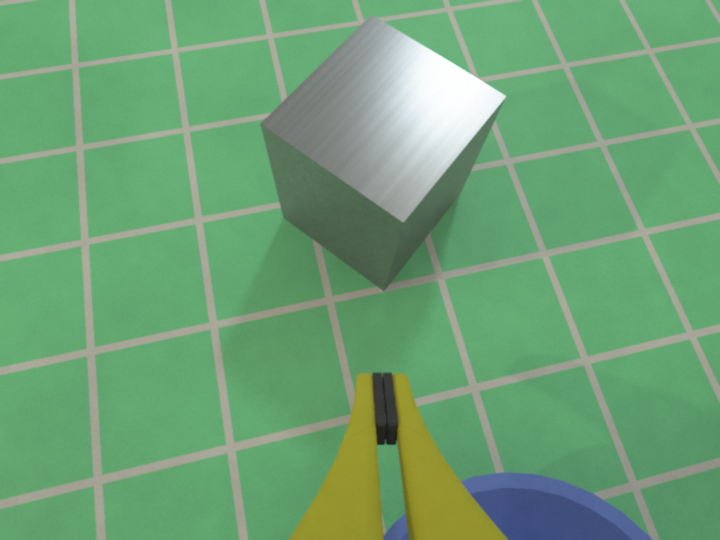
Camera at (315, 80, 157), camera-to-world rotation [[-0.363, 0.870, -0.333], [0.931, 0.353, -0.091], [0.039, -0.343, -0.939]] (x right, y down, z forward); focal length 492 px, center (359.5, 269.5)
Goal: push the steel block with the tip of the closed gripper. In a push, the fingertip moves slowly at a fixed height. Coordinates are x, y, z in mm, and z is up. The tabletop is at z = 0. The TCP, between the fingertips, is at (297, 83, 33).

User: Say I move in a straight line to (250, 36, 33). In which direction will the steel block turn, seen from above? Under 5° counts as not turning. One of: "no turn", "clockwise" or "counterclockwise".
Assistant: clockwise

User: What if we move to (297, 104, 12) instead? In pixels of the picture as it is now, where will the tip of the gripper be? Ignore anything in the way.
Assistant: (443, 418)
